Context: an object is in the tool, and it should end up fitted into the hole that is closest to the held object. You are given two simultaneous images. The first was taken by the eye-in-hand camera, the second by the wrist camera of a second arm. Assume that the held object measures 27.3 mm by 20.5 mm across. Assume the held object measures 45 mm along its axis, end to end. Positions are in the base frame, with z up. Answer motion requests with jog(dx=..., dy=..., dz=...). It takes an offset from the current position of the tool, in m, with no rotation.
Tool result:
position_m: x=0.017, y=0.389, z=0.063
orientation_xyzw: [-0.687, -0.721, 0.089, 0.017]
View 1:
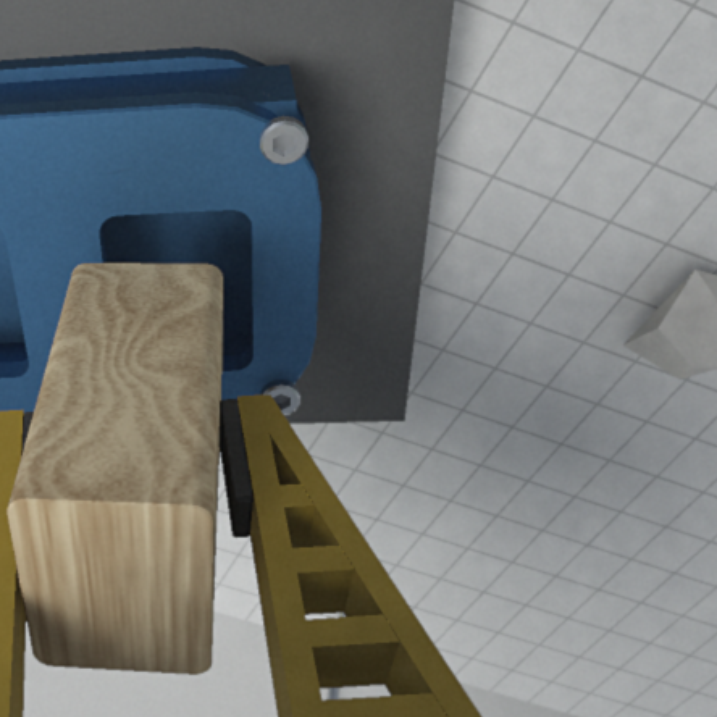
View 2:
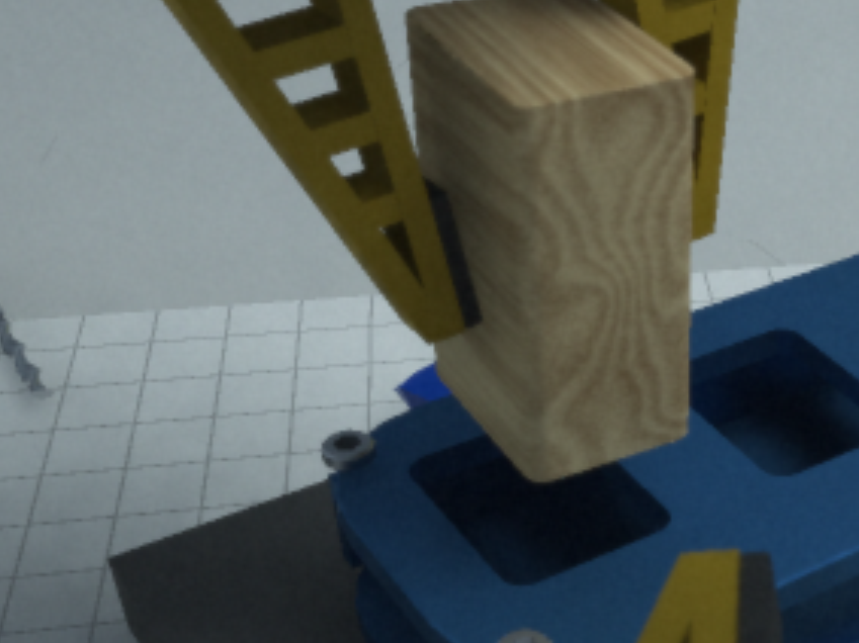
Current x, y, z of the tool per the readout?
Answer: x=0.017, y=0.389, z=0.063
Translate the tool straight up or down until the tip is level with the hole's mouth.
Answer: jog(dx=0.000, dy=0.000, dz=-0.012)
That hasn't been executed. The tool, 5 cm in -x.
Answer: jog(dx=-0.050, dy=0.000, dz=0.000)
